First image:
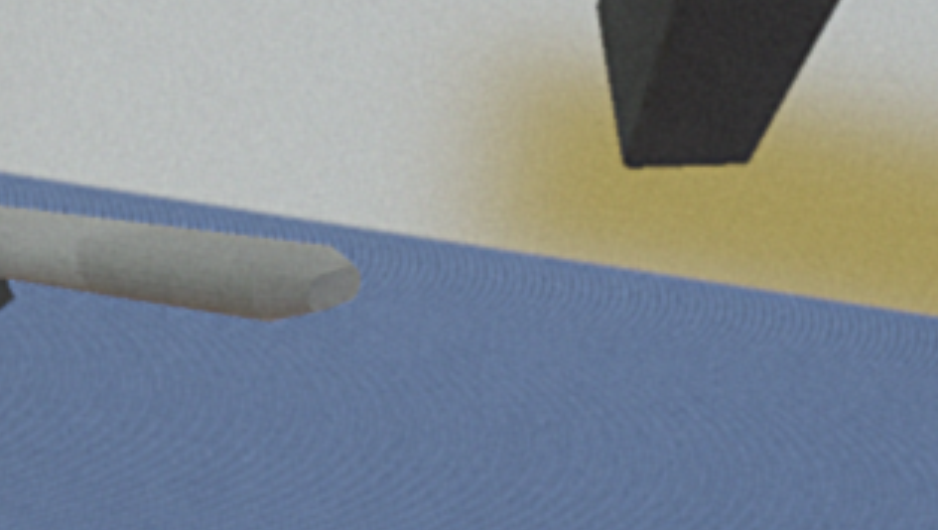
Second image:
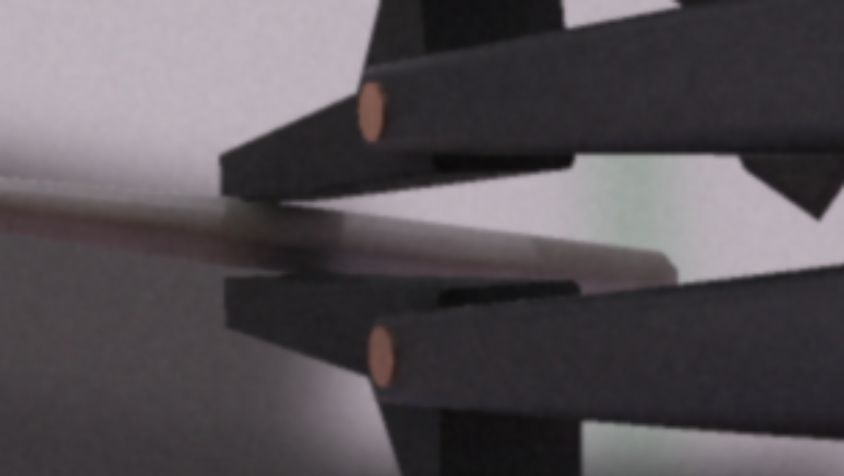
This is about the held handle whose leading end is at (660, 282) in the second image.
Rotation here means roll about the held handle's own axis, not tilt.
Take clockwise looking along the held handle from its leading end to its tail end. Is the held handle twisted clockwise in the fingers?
Yes
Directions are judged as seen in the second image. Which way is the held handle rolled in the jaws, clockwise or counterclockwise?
Counterclockwise
